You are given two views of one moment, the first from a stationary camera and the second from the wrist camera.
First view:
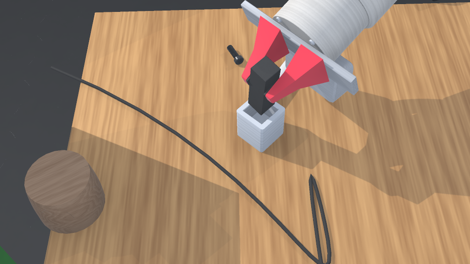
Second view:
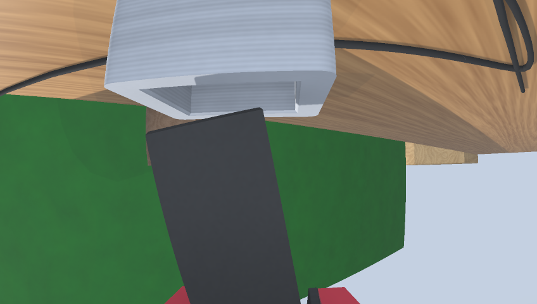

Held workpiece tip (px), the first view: (261, 103)
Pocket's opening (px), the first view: (260, 109)
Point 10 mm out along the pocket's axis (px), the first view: (261, 102)
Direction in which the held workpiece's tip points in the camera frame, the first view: [-0.01, 0.39, 0.92]
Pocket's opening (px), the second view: (231, 102)
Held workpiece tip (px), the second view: (212, 120)
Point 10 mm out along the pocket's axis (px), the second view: (230, 163)
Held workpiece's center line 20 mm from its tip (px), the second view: (239, 244)
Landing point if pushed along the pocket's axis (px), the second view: (212, 98)
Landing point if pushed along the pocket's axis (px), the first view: (261, 106)
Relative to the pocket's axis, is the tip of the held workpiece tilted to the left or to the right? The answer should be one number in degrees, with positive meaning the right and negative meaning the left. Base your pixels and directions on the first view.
-3
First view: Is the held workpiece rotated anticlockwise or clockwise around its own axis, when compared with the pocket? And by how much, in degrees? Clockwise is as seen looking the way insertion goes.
Clockwise, 4 deg
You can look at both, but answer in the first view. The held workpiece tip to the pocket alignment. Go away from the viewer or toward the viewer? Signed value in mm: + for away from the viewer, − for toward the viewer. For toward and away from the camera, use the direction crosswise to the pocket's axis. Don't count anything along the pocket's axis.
-4
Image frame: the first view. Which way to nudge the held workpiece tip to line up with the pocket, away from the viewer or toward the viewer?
Toward
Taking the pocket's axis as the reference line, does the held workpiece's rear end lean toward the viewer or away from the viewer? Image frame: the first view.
Toward
